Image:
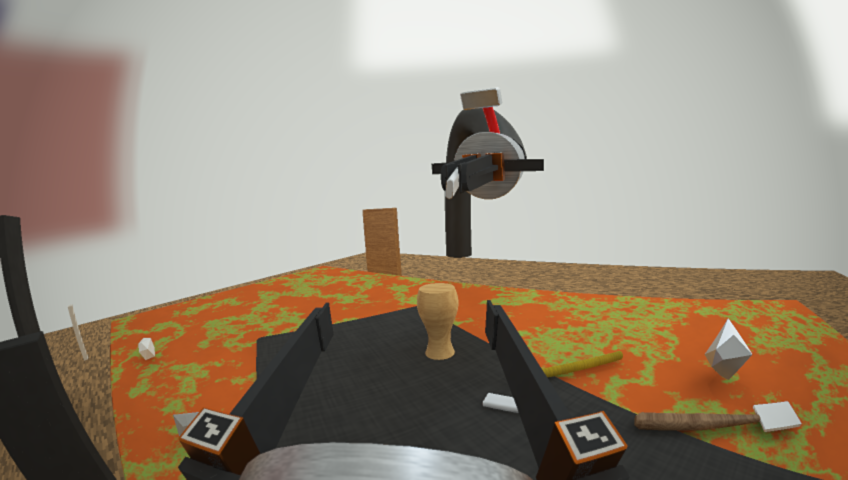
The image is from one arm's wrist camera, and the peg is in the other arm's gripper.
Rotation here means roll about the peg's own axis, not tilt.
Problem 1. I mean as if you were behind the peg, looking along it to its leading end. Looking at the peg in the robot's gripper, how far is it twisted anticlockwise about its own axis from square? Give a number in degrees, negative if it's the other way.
13
